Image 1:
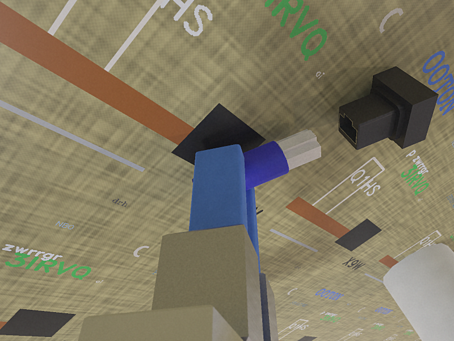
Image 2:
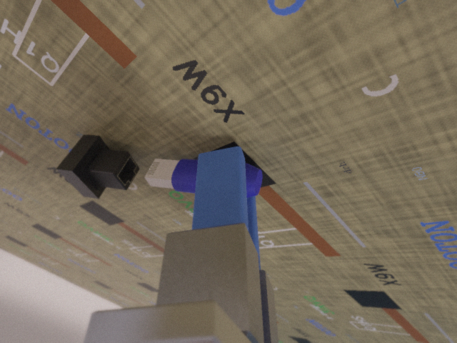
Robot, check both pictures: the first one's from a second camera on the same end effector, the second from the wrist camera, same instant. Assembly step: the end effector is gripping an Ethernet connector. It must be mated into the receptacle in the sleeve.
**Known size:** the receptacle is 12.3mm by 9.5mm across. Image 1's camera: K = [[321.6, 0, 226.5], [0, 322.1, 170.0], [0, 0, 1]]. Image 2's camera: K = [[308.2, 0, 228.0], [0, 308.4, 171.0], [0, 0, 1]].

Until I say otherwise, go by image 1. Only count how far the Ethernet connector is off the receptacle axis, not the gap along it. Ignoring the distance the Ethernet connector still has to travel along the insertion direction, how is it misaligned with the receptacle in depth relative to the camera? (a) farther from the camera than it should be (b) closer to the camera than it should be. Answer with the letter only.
a

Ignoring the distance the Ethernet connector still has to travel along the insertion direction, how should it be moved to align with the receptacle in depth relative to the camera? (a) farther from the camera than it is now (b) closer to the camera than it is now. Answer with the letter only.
b

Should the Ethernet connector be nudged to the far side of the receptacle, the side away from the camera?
No
